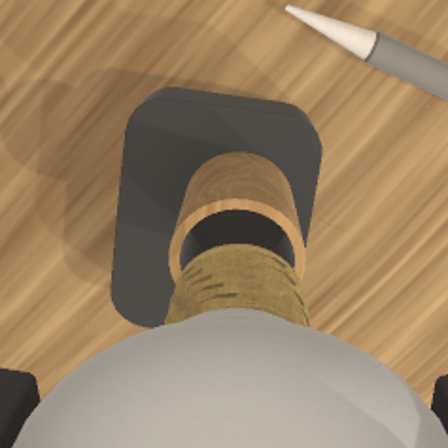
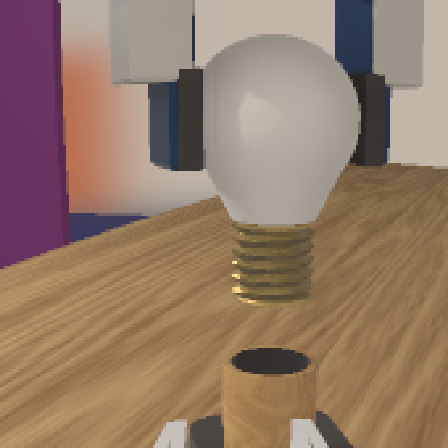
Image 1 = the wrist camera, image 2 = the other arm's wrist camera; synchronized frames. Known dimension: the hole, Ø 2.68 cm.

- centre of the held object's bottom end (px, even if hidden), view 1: (238, 298)
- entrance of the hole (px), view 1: (237, 261)
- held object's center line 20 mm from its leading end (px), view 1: (237, 354)
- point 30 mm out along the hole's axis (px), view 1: (235, 329)
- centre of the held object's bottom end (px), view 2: (272, 298)
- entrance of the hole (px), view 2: (270, 360)
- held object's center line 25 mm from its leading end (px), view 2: (273, 221)
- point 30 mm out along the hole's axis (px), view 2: (271, 272)
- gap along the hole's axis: 22.1 mm
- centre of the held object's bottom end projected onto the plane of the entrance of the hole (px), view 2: (271, 363)
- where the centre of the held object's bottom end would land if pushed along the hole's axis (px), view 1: (239, 252)
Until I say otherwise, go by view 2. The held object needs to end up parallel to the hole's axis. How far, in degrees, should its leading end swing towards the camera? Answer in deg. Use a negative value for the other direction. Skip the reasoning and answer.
0
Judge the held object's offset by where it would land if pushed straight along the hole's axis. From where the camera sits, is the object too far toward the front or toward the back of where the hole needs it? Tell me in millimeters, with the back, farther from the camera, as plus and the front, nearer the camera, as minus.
-2.5 mm
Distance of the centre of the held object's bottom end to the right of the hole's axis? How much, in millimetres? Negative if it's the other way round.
0.5
